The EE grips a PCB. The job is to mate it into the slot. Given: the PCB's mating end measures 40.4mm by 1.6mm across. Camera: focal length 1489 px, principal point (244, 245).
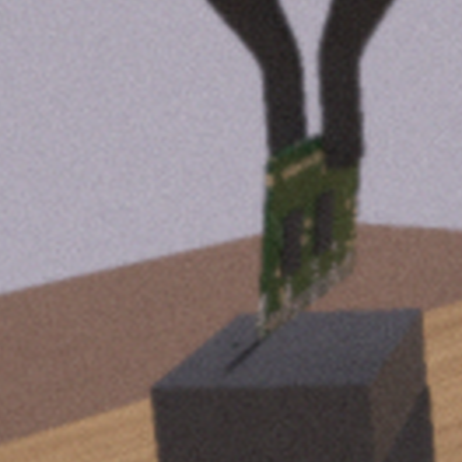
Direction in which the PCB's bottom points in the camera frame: [-0.04, 0.95, 0.32]
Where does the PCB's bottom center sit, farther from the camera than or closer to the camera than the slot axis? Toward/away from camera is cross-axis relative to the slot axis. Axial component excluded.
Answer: Closer
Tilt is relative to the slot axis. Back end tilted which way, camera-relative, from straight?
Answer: Toward the camera.
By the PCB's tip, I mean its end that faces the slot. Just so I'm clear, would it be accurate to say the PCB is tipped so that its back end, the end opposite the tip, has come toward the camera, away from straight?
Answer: Yes
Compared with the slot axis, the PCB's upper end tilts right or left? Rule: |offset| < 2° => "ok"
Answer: Right
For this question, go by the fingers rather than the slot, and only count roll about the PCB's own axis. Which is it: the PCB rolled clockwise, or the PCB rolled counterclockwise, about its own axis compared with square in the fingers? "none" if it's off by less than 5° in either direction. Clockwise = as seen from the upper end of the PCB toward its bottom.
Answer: Clockwise
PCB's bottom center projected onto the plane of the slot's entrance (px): (312, 354)
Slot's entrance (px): (254, 345)
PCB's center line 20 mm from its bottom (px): (314, 199)
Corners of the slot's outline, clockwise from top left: (219, 373), (275, 321), (284, 321), (229, 373)
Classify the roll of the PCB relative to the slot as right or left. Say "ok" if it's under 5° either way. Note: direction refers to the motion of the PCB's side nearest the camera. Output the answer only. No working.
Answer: Left
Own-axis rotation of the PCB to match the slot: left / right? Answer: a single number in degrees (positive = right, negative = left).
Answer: 11
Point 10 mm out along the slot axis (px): (249, 294)
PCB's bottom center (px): (308, 303)
